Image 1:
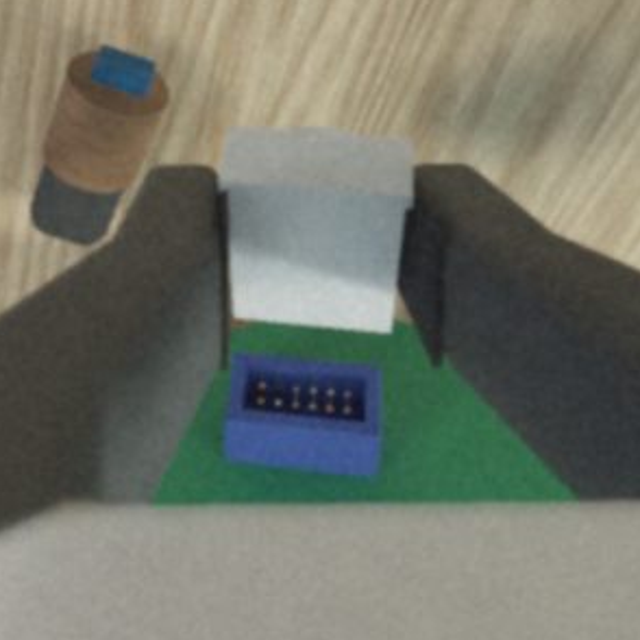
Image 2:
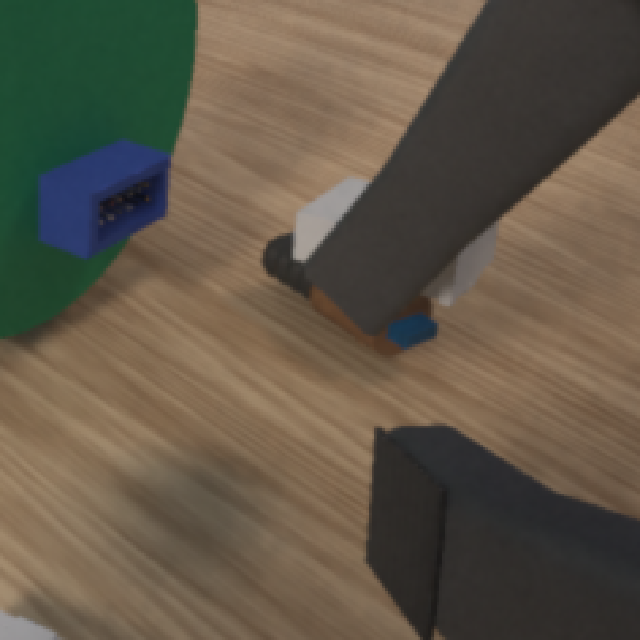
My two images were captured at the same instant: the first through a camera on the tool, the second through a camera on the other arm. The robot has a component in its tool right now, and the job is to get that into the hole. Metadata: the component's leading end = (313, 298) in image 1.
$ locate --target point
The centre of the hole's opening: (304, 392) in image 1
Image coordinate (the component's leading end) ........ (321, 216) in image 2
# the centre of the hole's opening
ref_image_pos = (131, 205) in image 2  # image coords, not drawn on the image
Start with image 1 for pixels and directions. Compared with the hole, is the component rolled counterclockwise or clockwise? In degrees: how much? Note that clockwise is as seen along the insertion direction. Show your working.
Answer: Across its leading end, its midline runs from (239, 291) to (390, 306)
Matched to the hole, that would run from (238, 293) to (390, 305)
So it's rolled about 1° clockwise
Answer: 1 degree clockwise

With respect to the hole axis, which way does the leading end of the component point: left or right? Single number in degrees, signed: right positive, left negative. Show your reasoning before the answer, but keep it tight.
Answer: Leading end at (313, 298)
20 mm back along its center line: (315, 206)
If it were straight, that would be at (320, 199)
The difference has a component of 3.8 px left
At about 8.0 px/mm, that's 3.8 / 8.0 = 0.5 mm
Its rear end leans asin(0.5 / 20) = 1° that way, so its leading end points right
Answer: 1

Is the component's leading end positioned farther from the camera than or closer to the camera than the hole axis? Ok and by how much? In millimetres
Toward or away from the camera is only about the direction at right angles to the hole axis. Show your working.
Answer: Image 1: leading end at (313, 298), hole at (304, 392)
Image 2: leading end at (321, 216), hole at (131, 205)
Let g be the gap along the axis, d the offset away from image 1's camera, and s the offset to the right in image 1
s ≈ 0.5 mm
In image 1 it looks 12.2 mm out along the axis: 0.53 g + 0.85 d = 12.2
In image 2 it looks 31.6 mm out along the axis: 0.85 g + 0.26 d - 0.46 s = 31.6
Solving: g = 40.8 mm, d = -11.1 mm
Answer: 11.1 mm closer

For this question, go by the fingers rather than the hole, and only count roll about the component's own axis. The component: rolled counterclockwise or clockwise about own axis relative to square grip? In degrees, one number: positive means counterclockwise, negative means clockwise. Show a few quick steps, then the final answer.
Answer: Across its leading end, its midline runs from (239, 291) to (390, 306)
Square in the fingers, that would run from (238, 301) to (389, 296)
So it's rolled about 8° clockwise
Answer: -8

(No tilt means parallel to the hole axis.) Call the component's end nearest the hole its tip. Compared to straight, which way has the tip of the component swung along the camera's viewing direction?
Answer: Away from the camera

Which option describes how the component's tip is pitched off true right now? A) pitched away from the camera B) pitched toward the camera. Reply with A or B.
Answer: A
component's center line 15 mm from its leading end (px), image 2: (400, 236)
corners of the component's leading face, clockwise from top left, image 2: (295, 211), (348, 176), (344, 220), (291, 258)
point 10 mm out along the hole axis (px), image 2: (173, 220)
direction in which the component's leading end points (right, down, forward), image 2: [-0.78, -0.24, 0.57]
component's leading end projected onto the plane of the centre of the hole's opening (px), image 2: (132, 154)
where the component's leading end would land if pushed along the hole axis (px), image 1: (304, 453)

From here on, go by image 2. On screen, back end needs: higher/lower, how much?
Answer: Lower, 4°

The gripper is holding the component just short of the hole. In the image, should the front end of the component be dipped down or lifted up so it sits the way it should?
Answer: up
